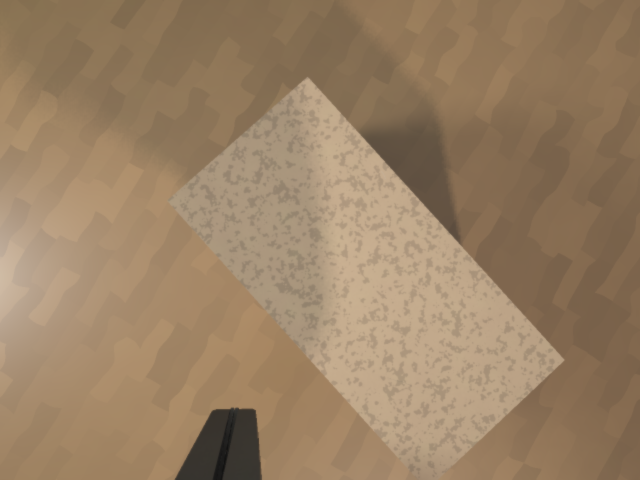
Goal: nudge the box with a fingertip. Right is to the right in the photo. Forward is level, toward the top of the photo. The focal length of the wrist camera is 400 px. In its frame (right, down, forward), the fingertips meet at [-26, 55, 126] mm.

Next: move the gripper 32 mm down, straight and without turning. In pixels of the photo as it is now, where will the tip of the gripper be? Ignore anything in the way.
[251, 382]

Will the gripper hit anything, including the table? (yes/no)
no
